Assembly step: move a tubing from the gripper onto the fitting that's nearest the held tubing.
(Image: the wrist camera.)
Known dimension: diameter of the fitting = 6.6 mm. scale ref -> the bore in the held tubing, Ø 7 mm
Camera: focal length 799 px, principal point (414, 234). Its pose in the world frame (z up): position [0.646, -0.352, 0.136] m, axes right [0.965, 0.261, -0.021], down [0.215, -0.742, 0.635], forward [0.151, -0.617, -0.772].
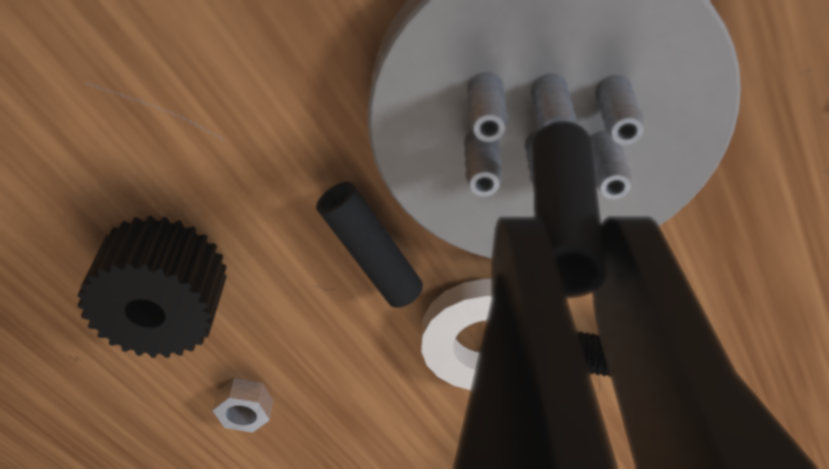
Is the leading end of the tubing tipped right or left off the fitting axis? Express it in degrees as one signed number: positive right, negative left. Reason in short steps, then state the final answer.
Leading end at (561, 144)
30 mm back along its center line: (570, 270)
If it were straight, that would be at (589, 269)
The difference has a component of 18.1 px left
At about 7.72 px/mm, that's 18.1 / 7.72 = 2.3 mm
Its back end leans asin(2.3 / 30) = 4° that way, so its leading end points right
Answer: 4
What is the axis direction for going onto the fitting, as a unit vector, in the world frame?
[0.00, 0.00, -1.00]
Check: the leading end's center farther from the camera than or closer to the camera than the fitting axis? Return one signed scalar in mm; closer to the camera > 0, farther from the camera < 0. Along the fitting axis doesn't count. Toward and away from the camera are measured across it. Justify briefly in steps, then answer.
Leading end at (561, 144), fitting at (558, 130)
Gap along the axis ≈ 4.6 mm
Pushed straight on, it lands at (558, 129)
Its miss has a component of 0.8 px closer to the camera
Scale that way ≈ 5.09 px/mm
Offset = 0.8 / 5.09 = 0.2 mm
Answer: 0.2
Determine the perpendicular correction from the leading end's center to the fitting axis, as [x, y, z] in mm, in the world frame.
[0.1, -0.1, 0.0]
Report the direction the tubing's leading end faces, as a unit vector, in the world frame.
[0.07, 0.03, -1.00]
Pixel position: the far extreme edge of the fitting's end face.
(561, 142)
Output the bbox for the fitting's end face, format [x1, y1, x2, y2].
[542, 116, 573, 143]
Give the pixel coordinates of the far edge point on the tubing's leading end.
(566, 167)
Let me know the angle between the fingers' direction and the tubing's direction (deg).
8°
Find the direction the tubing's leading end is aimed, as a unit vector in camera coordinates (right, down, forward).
[0.10, -0.64, 0.76]
